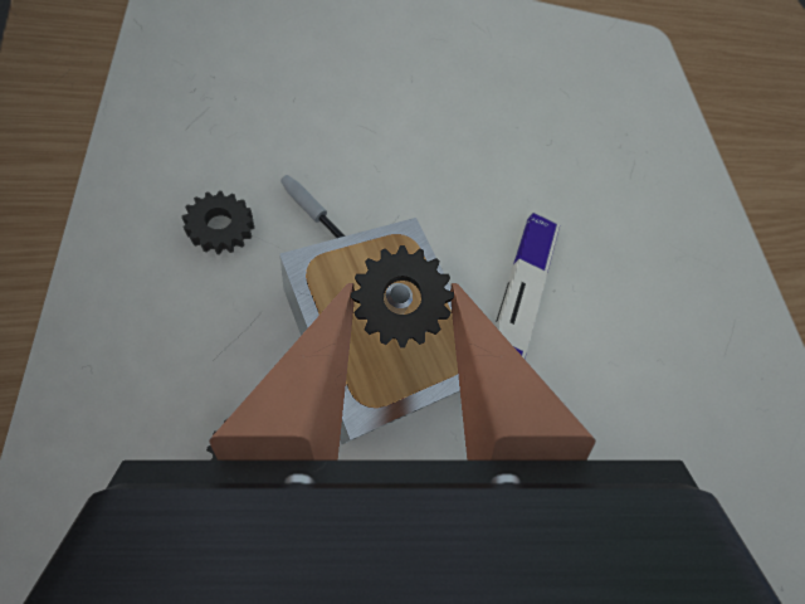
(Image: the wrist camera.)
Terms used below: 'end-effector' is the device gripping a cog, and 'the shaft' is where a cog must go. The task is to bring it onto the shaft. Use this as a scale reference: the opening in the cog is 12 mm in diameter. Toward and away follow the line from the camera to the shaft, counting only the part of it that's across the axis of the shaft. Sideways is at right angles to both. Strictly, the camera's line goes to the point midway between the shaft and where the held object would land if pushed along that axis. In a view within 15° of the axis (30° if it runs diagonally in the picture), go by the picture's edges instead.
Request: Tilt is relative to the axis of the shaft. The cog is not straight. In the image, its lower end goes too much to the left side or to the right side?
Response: right
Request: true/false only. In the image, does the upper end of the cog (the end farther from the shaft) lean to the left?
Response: true
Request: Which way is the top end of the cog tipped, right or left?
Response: It's tipped left.
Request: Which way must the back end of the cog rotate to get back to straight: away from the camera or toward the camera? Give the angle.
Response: Away from the camera, 17°
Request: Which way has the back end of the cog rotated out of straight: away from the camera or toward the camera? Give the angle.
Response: Toward the camera, 17°
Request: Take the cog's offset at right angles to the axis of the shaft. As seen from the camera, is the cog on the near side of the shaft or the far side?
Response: near
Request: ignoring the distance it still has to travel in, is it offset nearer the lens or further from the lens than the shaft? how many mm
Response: nearer the lens, 5 mm
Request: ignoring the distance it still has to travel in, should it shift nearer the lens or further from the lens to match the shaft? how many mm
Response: further from the lens, 5 mm
